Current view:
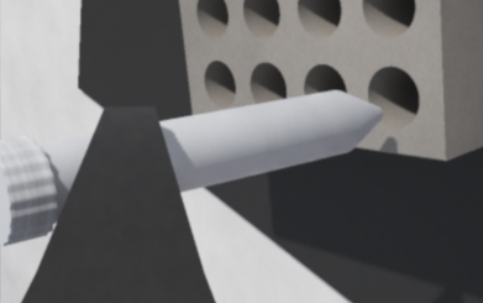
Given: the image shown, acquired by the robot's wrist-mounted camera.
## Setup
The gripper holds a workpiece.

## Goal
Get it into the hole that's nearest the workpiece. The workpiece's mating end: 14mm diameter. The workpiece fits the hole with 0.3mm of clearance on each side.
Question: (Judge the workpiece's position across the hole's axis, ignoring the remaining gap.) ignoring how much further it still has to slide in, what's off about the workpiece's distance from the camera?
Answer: it's too close

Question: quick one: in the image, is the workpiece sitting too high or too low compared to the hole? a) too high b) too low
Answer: b

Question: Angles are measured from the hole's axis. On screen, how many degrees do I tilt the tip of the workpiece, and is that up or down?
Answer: 4°, up
